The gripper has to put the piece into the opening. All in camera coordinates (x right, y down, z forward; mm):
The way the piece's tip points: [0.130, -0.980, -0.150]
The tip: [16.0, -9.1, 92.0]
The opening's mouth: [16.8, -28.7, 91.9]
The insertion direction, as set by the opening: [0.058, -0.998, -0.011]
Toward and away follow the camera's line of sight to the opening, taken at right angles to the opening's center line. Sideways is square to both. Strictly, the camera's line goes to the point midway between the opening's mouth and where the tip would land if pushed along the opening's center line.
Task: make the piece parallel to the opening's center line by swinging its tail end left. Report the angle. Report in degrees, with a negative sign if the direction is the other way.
-5.4

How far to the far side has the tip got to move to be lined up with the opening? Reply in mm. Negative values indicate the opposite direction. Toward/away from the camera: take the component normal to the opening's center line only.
0.1

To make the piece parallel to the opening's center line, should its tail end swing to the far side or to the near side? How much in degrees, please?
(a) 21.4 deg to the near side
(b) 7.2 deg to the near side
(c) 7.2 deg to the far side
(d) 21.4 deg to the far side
b
